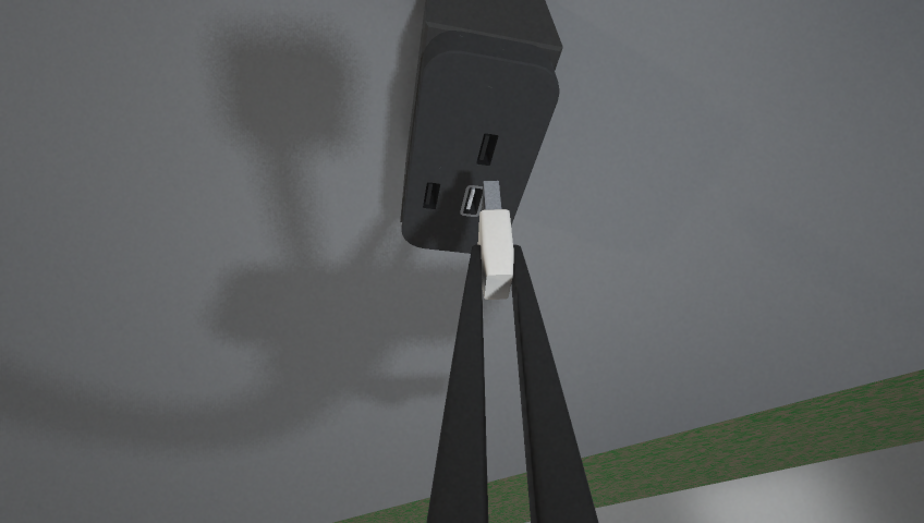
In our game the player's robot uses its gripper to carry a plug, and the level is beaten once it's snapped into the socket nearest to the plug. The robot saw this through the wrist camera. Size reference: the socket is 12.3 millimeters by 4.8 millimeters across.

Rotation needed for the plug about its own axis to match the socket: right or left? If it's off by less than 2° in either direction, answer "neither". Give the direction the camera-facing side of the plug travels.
right

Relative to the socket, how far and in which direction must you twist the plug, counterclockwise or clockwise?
Twist it 11° clockwise.

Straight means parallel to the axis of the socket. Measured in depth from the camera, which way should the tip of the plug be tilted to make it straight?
Away from the camera

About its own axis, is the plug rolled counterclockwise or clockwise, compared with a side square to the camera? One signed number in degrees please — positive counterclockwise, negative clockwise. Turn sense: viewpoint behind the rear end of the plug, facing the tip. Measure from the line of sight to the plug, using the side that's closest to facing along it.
-6

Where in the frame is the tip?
(489, 192)

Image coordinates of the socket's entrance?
(487, 150)

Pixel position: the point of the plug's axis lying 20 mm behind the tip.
(494, 251)

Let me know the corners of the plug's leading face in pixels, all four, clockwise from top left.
(483, 180), (498, 179), (496, 204), (481, 205)

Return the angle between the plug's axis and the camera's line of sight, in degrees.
53

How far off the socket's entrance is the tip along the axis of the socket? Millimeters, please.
22 mm

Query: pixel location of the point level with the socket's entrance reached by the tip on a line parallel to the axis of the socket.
(485, 149)

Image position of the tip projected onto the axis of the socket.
(491, 194)

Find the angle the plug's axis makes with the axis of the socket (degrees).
12
